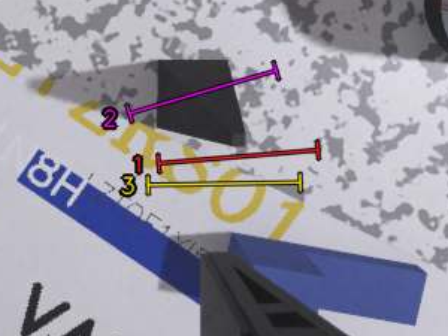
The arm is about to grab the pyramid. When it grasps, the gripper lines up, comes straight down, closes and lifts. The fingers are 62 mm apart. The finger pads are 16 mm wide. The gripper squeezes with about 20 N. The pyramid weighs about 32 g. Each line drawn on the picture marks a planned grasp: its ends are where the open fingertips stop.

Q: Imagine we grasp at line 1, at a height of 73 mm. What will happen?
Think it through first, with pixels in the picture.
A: Open fingertips: (158, 163) and (318, 150)
Way in: clear.
The fingers overlap it by 8 mm from their tips.
Width at the pads: 7 mm
Once gripped, the pads press on it about 10° from head-on.
Weight: about 32 g
Center of mass: (203, 105), 3 mm horizontally from the middle of where it's gripped
The pads can hold that.
Answer: It's held firmly, and lifts cleanly.
